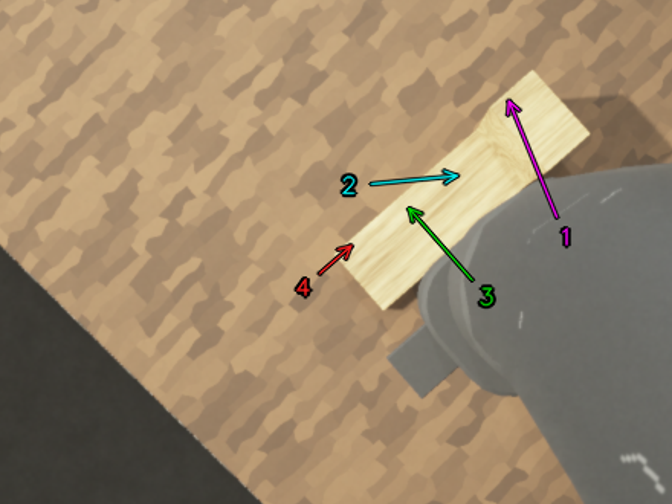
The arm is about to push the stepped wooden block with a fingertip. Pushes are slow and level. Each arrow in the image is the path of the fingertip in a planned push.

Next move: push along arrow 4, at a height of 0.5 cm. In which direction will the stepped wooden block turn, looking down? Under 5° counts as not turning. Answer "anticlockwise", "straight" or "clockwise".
straight
